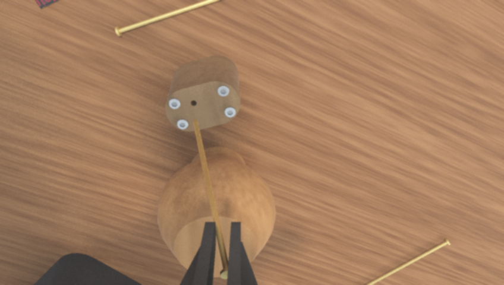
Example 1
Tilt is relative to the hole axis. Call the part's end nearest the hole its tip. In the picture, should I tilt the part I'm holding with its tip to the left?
No
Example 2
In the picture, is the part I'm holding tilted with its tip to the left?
Yes
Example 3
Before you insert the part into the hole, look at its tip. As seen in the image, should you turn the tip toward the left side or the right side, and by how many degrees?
The right side, 12 degrees
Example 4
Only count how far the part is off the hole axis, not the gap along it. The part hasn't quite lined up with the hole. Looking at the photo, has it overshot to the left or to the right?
It has overshot to the right.
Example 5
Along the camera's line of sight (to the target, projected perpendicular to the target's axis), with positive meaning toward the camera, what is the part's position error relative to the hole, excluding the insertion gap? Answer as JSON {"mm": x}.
{"mm": -2.9}
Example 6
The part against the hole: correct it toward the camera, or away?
toward the camera
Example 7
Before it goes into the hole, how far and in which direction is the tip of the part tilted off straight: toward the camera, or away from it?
8° toward the camera
